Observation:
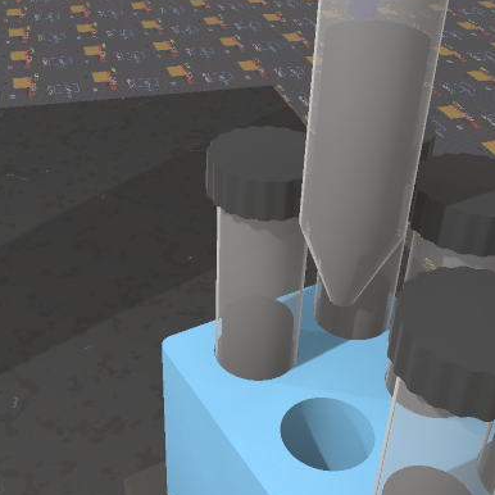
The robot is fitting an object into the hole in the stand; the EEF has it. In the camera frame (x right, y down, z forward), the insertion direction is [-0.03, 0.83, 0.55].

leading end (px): (341, 298)
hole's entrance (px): (327, 432)
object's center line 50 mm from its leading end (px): (364, 134)
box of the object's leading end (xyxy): [329, 291, 354, 306]
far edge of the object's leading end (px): (343, 291)
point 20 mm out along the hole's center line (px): (334, 383)
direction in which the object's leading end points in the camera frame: [-0.03, 0.83, 0.55]
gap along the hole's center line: 42.0 mm
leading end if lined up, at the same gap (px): (342, 323)
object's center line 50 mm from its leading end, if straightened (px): (364, 134)
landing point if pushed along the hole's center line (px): (327, 405)
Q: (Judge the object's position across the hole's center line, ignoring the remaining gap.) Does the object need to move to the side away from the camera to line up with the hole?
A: No
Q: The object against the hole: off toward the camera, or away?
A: away
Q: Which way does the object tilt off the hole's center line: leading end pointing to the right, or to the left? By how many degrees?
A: 0 degrees
